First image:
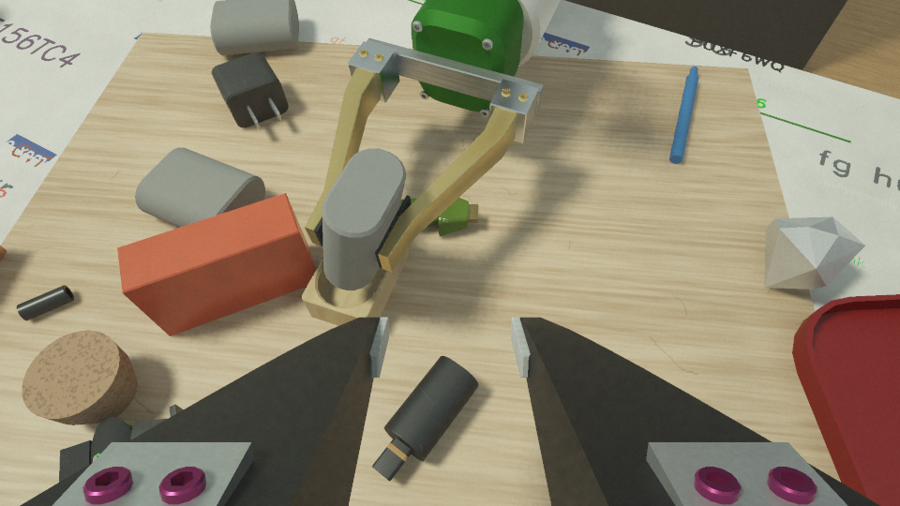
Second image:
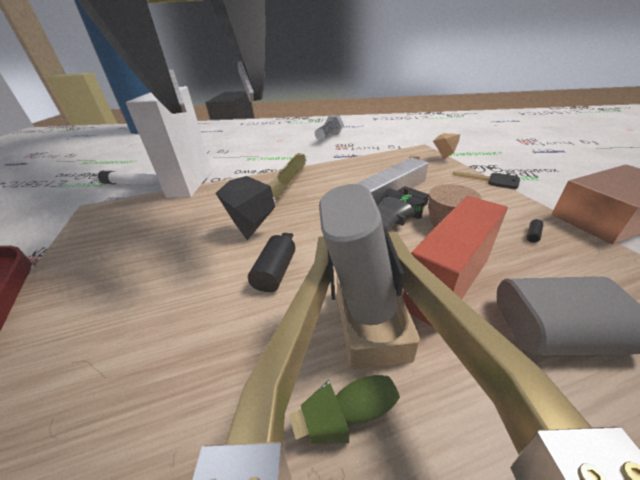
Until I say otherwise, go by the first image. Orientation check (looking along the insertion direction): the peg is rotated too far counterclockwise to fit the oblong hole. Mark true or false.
False
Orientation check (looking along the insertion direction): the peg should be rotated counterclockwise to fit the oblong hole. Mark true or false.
True
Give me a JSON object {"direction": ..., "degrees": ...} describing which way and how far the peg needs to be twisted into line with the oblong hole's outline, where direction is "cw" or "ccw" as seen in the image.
{"direction": "ccw", "degrees": 2}
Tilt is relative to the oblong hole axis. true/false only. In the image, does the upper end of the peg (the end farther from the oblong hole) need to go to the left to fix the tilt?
true
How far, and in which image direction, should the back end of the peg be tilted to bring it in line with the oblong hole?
9° to the left
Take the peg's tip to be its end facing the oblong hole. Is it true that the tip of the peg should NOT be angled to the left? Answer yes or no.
yes
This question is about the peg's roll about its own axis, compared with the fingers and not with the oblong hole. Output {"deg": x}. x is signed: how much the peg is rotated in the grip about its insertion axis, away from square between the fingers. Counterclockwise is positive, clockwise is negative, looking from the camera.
{"deg": 2}
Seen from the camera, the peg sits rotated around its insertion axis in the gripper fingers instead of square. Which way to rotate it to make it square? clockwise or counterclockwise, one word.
clockwise
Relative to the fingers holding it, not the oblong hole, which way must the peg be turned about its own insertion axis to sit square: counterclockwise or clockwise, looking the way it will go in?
Clockwise
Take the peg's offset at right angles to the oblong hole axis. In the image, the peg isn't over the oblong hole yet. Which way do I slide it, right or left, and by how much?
Left, 2.8 mm
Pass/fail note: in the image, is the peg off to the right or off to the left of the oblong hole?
Off to the right
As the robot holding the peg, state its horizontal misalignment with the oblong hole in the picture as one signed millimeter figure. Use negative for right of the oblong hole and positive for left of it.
-2.8 mm
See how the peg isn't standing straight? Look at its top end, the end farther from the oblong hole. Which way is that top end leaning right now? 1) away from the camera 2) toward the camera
2
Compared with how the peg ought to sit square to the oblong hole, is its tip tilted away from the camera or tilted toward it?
Away from the camera
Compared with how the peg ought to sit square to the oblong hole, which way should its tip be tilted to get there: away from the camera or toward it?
Toward it
